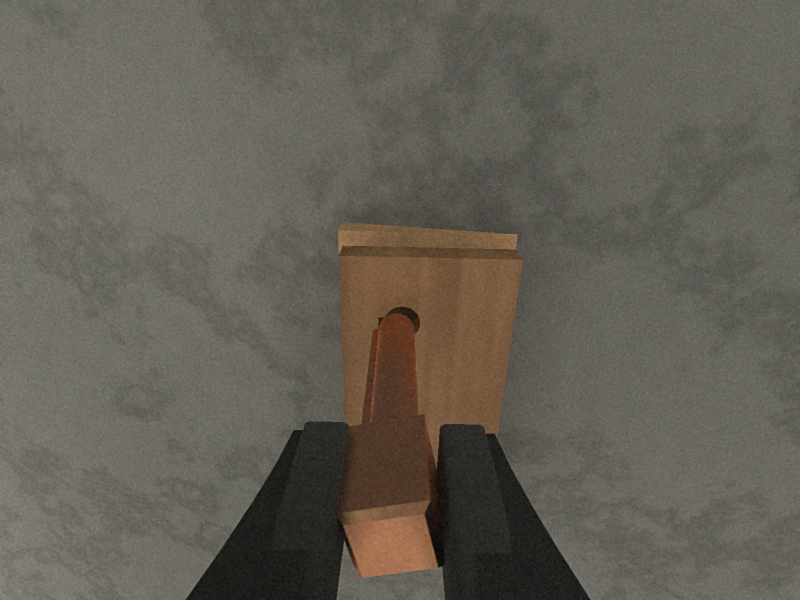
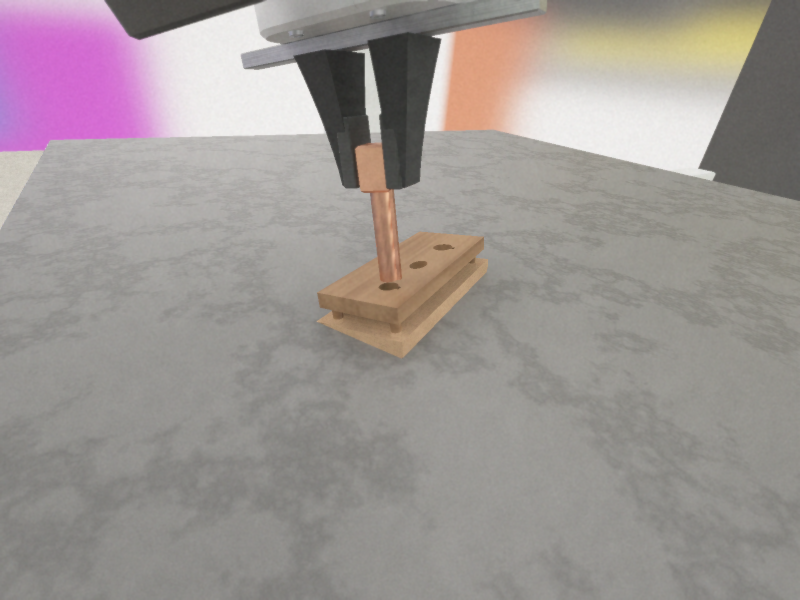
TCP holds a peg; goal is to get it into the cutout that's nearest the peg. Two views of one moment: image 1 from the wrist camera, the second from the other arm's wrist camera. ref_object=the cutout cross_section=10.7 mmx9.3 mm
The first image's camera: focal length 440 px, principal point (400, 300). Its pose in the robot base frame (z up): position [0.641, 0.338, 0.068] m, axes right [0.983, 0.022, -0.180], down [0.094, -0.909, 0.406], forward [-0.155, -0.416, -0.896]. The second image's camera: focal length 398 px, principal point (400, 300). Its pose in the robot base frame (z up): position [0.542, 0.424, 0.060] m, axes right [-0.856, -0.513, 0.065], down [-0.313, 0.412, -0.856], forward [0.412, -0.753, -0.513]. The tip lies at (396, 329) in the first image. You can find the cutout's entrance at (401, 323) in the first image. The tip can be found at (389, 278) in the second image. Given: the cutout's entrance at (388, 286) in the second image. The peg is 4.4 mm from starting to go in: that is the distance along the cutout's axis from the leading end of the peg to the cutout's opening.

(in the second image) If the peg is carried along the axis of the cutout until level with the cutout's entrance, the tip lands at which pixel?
(390, 287)
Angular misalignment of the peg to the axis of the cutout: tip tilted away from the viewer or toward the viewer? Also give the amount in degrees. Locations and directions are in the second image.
0 degrees
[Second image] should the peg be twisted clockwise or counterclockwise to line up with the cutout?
clockwise
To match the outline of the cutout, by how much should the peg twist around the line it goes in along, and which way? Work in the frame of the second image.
Clockwise, 13°.
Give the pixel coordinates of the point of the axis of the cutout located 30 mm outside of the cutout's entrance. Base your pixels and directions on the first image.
(402, 395)
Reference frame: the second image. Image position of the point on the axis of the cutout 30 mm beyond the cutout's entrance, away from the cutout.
(381, 222)
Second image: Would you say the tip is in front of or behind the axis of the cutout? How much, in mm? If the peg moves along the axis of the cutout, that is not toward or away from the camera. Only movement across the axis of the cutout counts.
in front, 1 mm
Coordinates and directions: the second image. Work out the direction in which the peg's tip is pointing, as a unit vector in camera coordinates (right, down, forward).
[0.09, 0.90, 0.43]
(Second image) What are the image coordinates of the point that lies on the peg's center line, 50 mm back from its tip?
(377, 164)
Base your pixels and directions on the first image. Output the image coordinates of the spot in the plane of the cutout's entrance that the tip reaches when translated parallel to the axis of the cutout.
(396, 321)
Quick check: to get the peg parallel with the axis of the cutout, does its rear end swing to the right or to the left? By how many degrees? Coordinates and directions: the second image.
0 degrees
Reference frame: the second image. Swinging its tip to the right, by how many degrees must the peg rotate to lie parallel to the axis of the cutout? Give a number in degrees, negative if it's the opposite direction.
0
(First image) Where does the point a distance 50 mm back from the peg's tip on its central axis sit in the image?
(393, 497)
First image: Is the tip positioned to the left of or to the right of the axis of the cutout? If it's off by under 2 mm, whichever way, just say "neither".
neither
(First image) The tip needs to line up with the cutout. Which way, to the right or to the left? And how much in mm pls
right, 1 mm
